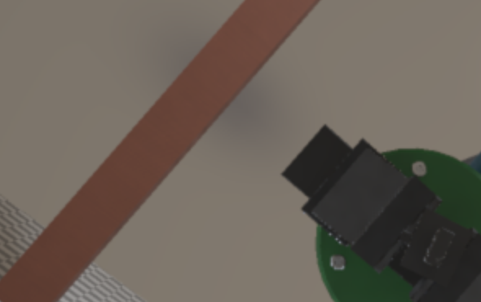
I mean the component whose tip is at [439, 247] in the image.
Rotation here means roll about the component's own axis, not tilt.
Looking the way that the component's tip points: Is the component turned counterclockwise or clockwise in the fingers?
Clockwise
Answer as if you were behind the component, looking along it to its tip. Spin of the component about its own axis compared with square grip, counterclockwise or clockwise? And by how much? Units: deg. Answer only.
Clockwise, 16 degrees
